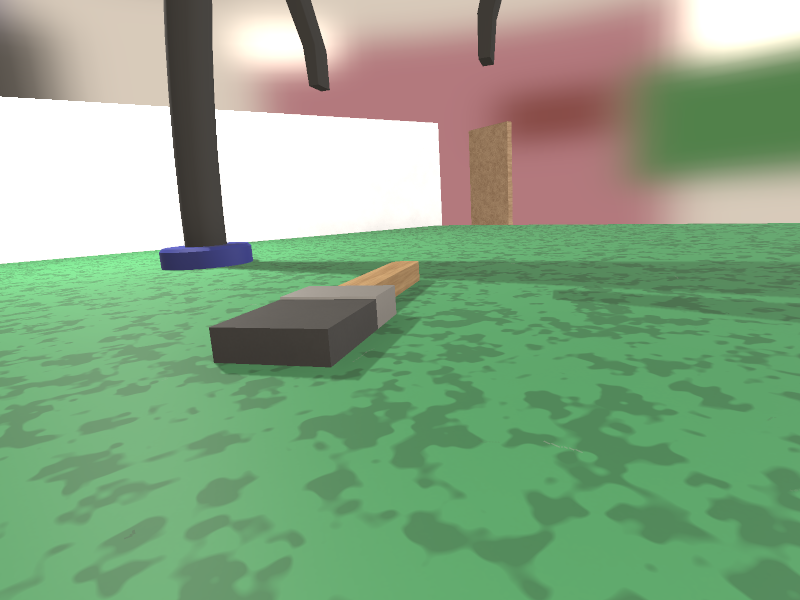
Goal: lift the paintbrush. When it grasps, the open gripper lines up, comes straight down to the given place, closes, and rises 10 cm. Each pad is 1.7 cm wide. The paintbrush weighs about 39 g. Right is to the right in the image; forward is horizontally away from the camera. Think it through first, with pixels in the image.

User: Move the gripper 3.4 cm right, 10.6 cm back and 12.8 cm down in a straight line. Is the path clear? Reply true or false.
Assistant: Path of the gripper's tip: (397, 75) to (490, 313)
Height above the table: 12.6 cm to -0.2 cm
After 15.1 cm, a finger hits the paintbrush at (369, 277).
Answer: false
